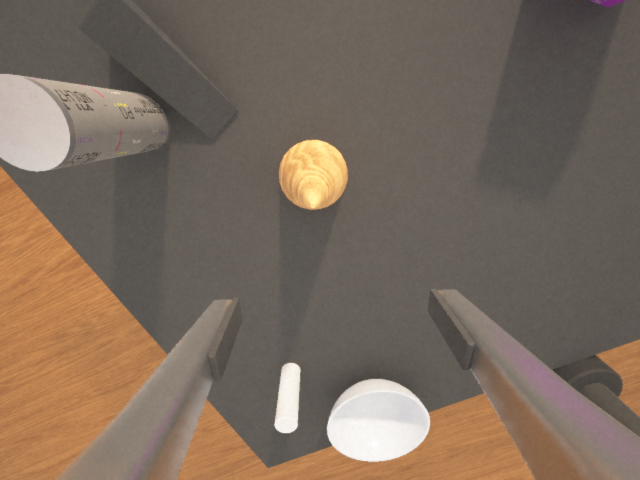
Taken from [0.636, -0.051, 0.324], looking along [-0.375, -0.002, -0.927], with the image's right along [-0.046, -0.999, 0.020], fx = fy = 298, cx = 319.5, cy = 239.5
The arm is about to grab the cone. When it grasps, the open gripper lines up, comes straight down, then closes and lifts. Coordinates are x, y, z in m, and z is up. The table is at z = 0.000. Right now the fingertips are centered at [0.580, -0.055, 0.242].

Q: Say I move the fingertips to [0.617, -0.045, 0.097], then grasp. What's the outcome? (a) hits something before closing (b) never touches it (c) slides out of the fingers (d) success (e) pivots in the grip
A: b
